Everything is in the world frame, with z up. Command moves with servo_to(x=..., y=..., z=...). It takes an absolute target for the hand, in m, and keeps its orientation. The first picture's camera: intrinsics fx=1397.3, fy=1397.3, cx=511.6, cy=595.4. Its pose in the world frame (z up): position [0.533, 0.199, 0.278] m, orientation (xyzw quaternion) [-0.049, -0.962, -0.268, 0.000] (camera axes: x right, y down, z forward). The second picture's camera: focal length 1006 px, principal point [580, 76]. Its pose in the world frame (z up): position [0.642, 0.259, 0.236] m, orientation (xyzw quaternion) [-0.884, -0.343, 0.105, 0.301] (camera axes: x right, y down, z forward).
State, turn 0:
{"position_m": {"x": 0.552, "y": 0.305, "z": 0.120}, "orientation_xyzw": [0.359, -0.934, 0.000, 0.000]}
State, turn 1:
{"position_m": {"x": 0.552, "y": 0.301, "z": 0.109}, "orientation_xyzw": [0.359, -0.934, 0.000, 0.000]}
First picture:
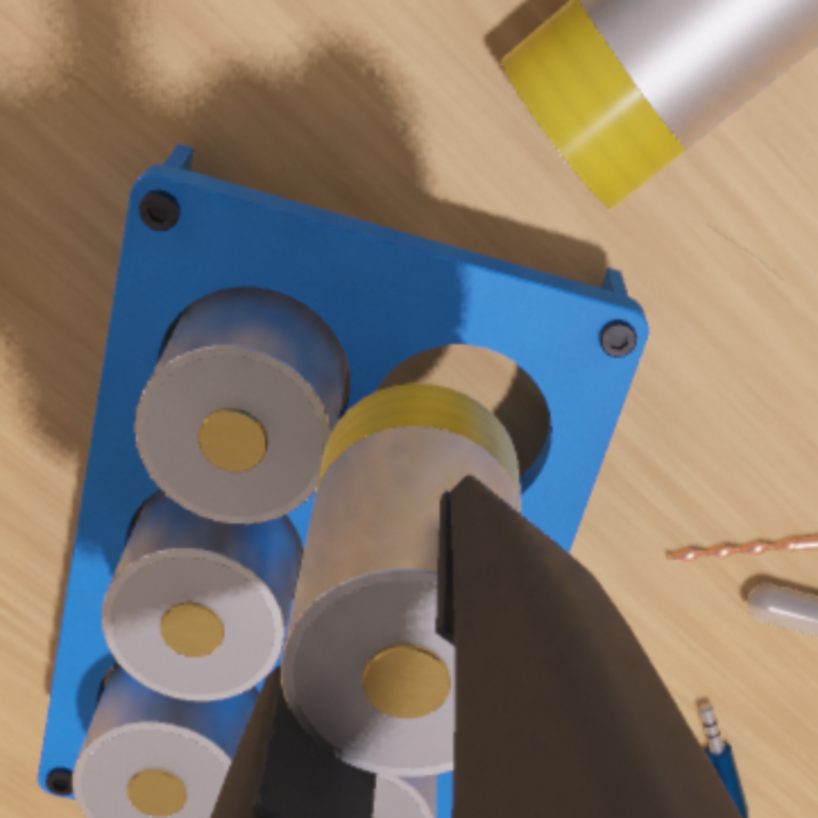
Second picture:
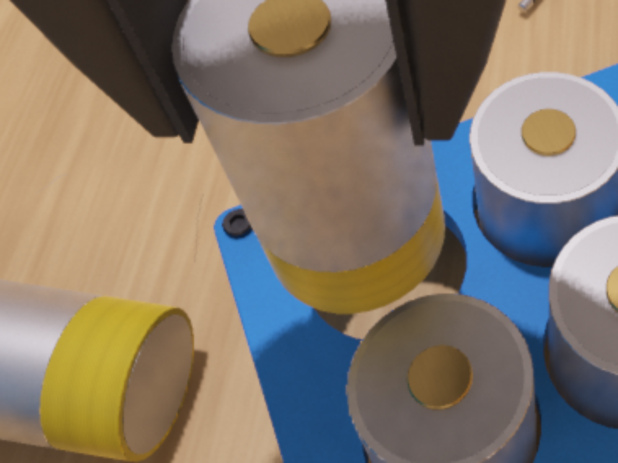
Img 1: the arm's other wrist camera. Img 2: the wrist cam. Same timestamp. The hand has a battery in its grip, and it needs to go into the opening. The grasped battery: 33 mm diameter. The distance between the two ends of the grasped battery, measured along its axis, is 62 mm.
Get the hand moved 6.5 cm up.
servo_to(x=0.552, y=0.301, z=0.174)
